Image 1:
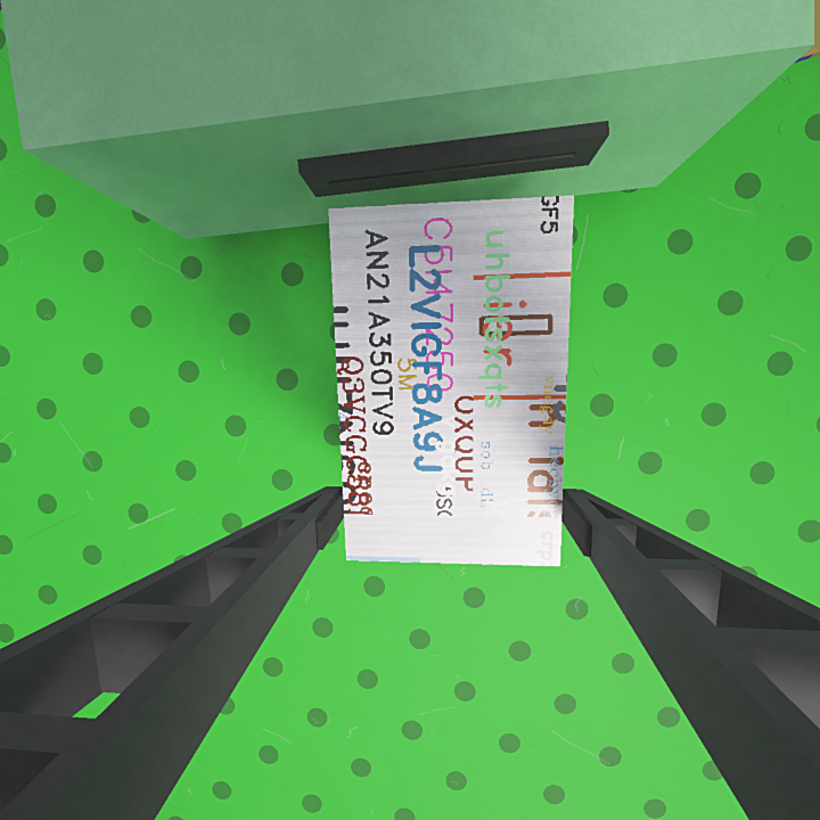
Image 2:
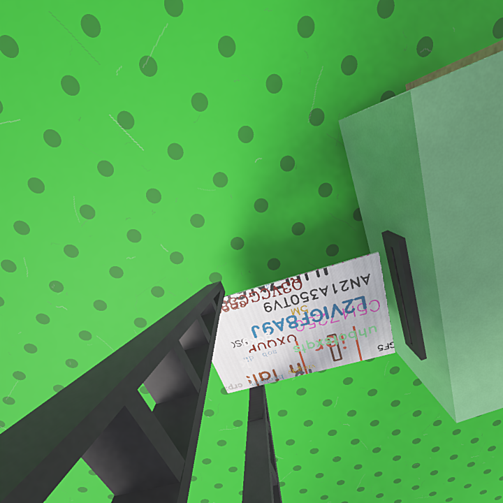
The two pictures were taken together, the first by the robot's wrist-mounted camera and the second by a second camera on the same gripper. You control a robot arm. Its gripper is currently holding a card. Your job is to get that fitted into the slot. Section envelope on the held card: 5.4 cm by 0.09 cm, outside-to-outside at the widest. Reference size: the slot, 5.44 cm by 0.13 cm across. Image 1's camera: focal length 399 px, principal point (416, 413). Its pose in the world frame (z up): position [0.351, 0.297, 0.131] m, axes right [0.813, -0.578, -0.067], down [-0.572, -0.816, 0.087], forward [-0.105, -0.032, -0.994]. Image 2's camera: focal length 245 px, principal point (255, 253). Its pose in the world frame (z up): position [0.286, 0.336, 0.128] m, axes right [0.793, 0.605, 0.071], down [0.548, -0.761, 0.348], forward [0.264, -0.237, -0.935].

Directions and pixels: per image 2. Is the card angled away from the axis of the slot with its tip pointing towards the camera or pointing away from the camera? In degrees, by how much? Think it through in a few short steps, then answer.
If it were straight, the card would be seen about 72° from end-on
It's seen about 73° from end-on
Its rear end leans 73 - 72 = 1° away from the camera, so its tip points towards the camera
=> 1° towards

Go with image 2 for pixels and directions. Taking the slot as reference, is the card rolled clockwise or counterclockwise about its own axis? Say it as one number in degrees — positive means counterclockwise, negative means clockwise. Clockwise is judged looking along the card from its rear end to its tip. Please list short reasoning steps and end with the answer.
Across its tip, its midline runs from (379, 254) to (394, 349)
Matched to the slot, that would run from (379, 255) to (393, 348)
So it's rolled about 1° counterclockwise
=> 1

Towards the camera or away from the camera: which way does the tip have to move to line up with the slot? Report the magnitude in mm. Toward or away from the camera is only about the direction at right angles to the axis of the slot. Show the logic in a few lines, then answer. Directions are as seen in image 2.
Image 2: tip at (387, 305), slot at (402, 300)
Image 1: tip at (447, 202), slot at (449, 169)
Let g be the gap along the axis, d the offset away from image 2's camera, and s the offset downward in image 2
s ≈ 0.2 mm
In image 2 it looks 6.6 mm out along the axis: 0.94 g + 0.35 d = 6.6
In image 1 it looks -0.8 mm across the axis (right is positive): 0.63 d + 0.78 s = -0.8
Solving: g = 7.6 mm, d = -1.5 mm
=> 1.5 mm away

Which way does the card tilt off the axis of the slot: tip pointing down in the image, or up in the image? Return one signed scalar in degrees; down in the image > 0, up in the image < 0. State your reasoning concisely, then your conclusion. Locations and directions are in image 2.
Tip at (387, 305)
50 mm back along its center line: (279, 334)
If it were straight, that would be at (282, 344)
The difference has a component of 10.9 px up in the image
At about 2.29 px/mm, that's 10.9 / 2.29 = 4.8 mm
Its rear end leans asin(4.8 / 50) = 6° that way, so its tip points down in the image
=> 6
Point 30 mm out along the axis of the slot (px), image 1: (458, 305)
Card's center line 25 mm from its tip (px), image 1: (448, 317)
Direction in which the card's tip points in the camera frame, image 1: [-0.02, -0.99, -0.16]
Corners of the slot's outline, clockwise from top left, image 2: (391, 249), (392, 250), (412, 343), (410, 341)
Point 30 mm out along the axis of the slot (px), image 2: (339, 323)
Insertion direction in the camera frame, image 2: [0.93, -0.37, -0.07]
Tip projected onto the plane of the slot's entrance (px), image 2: (403, 299)
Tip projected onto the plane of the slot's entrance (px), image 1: (445, 166)
